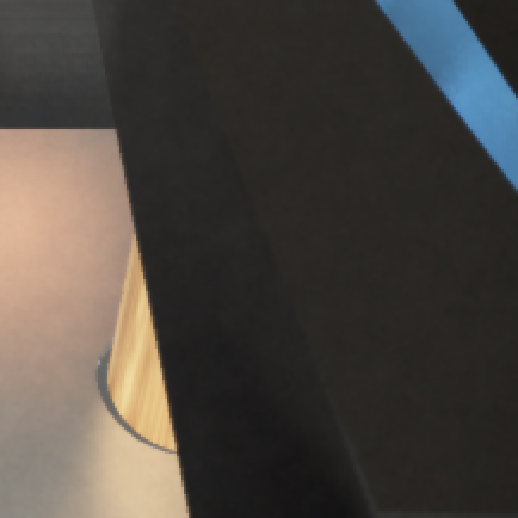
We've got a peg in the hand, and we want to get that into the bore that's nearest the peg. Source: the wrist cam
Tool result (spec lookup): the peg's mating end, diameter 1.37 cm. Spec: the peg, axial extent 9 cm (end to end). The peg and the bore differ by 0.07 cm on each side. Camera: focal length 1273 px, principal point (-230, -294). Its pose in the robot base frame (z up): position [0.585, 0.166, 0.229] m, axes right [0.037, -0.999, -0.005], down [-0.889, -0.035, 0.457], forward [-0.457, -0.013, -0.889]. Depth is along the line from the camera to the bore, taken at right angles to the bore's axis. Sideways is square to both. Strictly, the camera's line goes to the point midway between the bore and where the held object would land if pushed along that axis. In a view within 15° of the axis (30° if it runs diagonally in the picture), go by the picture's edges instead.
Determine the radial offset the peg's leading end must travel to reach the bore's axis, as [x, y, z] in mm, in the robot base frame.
[0.0, 0.4, -0.5]
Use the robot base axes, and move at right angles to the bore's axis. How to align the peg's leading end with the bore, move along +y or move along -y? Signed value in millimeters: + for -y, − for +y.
0
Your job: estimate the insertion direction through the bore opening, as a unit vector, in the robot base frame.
[-1.00, -0.04, 0.00]
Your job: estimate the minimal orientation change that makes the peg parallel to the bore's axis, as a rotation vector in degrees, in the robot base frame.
[0, 0, 0]
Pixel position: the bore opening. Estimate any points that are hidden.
(166, 387)
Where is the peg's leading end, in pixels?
(171, 390)
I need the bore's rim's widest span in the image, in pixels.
153
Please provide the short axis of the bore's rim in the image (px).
114
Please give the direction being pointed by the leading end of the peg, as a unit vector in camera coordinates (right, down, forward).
[0.00, 0.89, 0.46]
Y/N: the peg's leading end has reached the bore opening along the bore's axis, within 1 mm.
yes
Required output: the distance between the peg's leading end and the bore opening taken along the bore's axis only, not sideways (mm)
0
